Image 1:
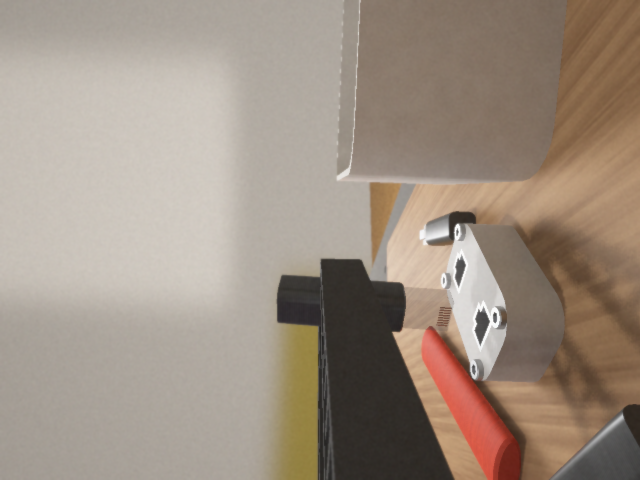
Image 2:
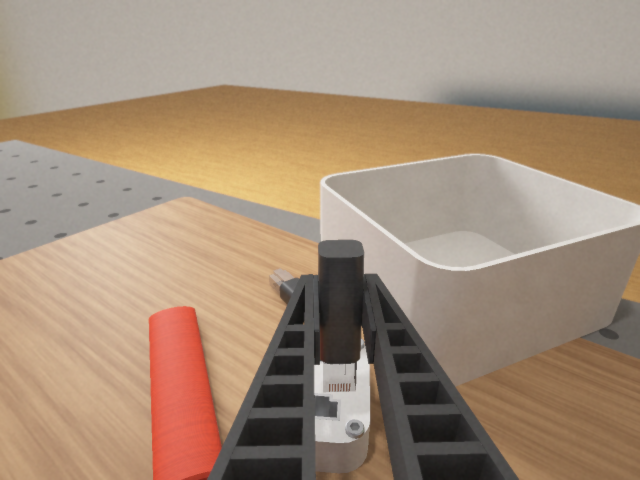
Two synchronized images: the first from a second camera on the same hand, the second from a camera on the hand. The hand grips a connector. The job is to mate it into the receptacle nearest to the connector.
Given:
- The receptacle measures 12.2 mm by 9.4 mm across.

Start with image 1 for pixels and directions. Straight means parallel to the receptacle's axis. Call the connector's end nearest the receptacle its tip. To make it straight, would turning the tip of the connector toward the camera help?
No

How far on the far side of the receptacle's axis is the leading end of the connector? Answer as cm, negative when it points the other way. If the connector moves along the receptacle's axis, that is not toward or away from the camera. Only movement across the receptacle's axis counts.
-0.46

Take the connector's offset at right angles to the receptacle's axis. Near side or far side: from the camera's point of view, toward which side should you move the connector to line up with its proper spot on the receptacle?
Far side
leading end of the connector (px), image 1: [449, 310]
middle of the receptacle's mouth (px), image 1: [482, 326]
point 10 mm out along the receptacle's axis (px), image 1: [451, 325]
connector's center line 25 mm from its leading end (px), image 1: [371, 305]
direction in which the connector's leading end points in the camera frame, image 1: [1.00, 0.06, -0.05]
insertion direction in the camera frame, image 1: [1.00, 0.04, 0.01]
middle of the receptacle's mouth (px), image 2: [321, 408]
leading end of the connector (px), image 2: [338, 385]
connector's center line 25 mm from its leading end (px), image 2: [339, 328]
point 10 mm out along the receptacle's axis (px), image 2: [320, 389]
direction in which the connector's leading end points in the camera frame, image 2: [0.01, 0.91, 0.41]
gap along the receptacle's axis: 1.23 cm
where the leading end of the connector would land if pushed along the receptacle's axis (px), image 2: [338, 409]
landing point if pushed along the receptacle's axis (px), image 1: [487, 312]

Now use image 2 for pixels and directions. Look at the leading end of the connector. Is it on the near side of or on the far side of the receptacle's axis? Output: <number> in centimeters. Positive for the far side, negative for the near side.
-0.03

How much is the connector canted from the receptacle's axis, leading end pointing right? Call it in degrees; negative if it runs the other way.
0

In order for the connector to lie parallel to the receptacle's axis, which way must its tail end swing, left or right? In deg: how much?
0°
